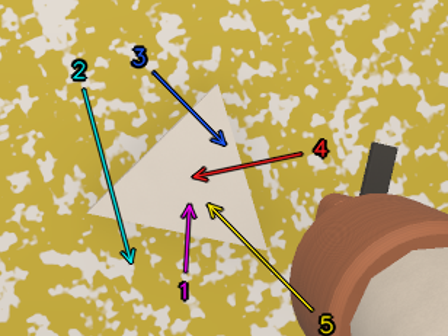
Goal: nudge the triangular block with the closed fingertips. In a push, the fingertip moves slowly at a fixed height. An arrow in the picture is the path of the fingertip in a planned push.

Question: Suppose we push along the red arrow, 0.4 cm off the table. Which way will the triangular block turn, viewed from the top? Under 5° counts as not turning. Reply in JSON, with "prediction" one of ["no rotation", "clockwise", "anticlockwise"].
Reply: {"prediction": "no rotation"}
